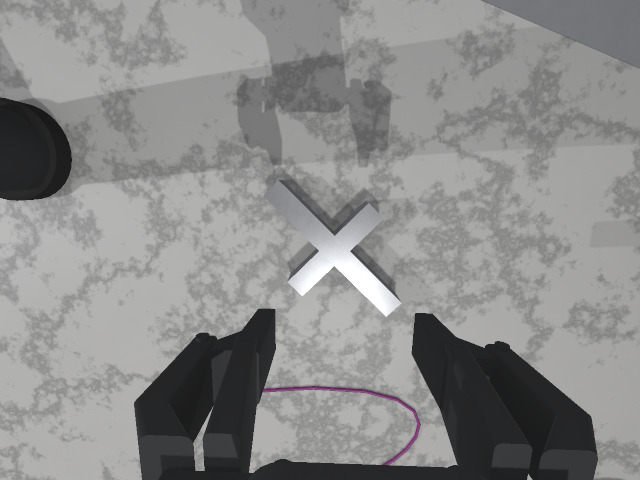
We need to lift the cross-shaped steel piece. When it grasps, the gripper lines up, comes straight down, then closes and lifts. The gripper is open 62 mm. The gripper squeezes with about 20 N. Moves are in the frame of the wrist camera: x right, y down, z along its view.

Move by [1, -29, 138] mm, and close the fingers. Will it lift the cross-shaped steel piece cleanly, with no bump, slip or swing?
No

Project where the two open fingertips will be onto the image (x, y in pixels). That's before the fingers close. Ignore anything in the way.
[299, 252] and [367, 254]

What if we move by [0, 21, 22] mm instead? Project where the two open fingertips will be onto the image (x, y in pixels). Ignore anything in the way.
[281, 356] and [400, 360]
